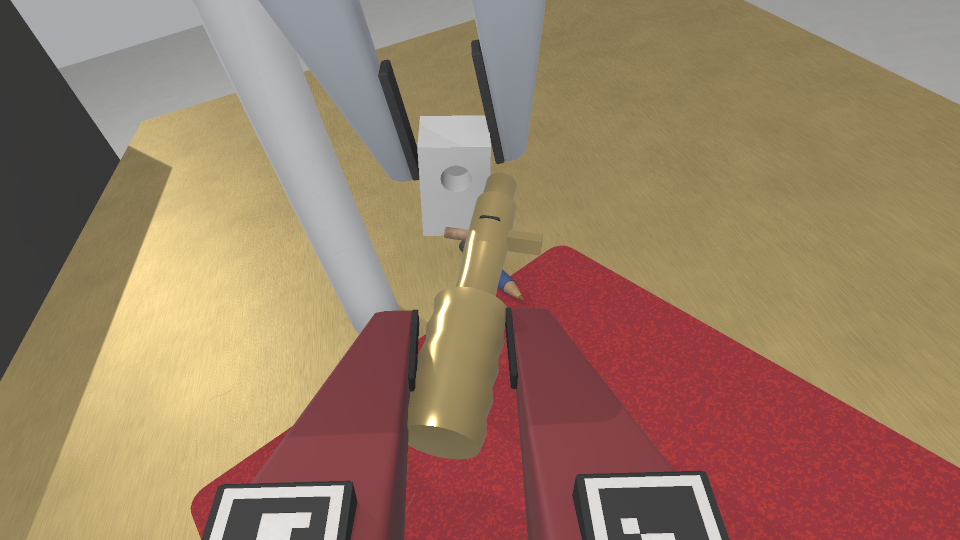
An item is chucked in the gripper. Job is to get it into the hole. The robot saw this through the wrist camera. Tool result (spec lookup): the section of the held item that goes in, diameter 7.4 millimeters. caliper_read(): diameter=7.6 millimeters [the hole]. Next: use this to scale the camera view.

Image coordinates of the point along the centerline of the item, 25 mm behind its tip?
(482, 264)

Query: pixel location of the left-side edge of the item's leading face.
(486, 181)

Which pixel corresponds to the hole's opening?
(456, 179)

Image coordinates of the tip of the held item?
(501, 183)

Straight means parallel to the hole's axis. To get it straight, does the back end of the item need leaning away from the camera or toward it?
Toward the camera

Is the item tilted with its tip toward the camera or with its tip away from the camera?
It's tilted 12° with its tip toward the camera.

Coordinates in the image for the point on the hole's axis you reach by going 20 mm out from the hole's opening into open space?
(456, 228)

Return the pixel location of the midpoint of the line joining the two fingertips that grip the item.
(462, 315)

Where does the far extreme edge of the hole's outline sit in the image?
(457, 192)

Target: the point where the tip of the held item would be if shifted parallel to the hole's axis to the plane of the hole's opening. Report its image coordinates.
(501, 177)

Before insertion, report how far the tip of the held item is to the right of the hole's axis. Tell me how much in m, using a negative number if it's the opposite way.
0.0110

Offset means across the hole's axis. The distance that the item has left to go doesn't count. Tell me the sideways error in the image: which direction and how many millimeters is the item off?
Right, 11.0 mm

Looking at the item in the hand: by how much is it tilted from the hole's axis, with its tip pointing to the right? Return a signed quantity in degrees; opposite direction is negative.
13

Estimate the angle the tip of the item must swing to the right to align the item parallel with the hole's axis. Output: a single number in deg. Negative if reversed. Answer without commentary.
-13
